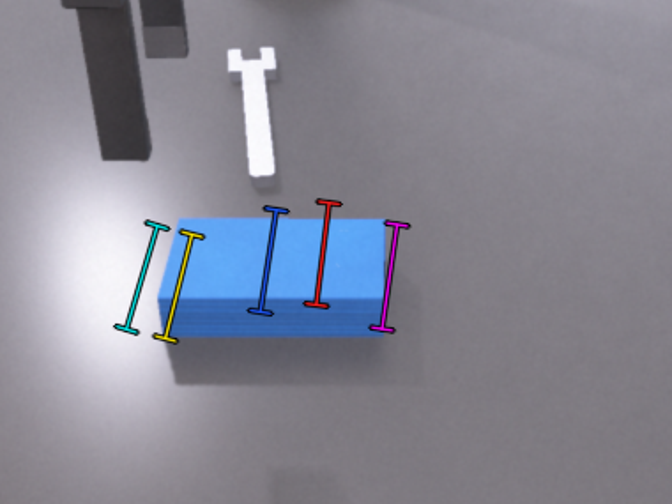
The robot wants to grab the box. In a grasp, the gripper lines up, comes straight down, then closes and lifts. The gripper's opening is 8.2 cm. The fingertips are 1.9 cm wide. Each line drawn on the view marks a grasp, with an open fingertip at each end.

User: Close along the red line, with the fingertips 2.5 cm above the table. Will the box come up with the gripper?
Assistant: No
